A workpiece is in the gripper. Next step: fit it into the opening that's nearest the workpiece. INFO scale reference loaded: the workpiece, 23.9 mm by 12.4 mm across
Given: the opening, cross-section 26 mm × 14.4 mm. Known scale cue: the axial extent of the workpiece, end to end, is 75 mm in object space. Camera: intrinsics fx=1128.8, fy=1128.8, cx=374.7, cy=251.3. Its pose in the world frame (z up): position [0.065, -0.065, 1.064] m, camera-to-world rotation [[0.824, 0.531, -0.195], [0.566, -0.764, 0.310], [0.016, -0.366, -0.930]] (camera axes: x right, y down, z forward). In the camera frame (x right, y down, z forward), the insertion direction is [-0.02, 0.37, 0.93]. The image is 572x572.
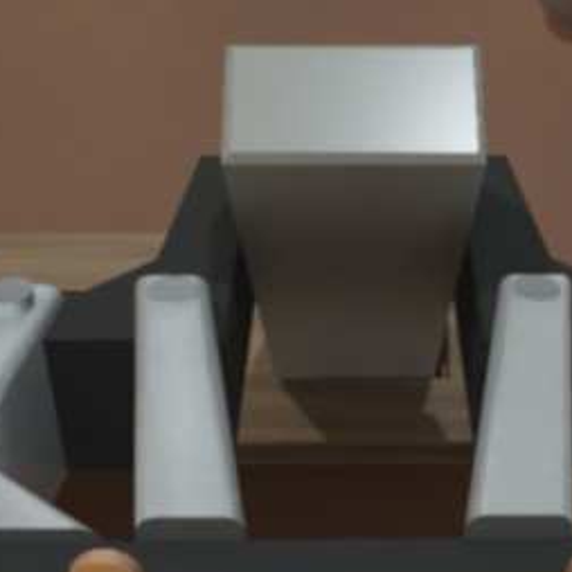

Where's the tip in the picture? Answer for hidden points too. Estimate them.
[354, 339]
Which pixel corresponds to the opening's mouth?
[364, 333]
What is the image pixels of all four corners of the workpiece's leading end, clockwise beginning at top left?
[282, 307], [426, 306], [428, 373], [281, 374]
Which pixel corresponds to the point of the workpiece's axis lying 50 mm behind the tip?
[354, 209]
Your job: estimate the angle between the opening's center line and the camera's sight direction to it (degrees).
17°
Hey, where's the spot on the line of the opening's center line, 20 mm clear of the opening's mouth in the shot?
[365, 290]
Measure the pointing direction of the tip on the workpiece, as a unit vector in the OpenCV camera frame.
[-0.02, 0.37, 0.93]
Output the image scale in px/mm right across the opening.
6.5
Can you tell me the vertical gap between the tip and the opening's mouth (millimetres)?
1.0 mm
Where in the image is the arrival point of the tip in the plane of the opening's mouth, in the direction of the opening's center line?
[354, 341]
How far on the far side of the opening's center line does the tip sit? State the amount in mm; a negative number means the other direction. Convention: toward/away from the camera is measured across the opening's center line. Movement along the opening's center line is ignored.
-1.4
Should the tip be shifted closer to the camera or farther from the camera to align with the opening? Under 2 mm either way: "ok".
ok
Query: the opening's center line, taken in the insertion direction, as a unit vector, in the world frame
[0.00, 0.00, -1.00]
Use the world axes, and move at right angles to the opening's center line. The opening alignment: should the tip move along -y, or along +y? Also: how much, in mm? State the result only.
+y, 2.0 mm
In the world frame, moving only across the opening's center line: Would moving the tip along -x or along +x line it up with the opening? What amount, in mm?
+x, 0.5 mm
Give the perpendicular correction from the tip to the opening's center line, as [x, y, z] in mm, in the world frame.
[0.5, 2.0, 0.0]
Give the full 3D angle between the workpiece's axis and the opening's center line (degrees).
0°
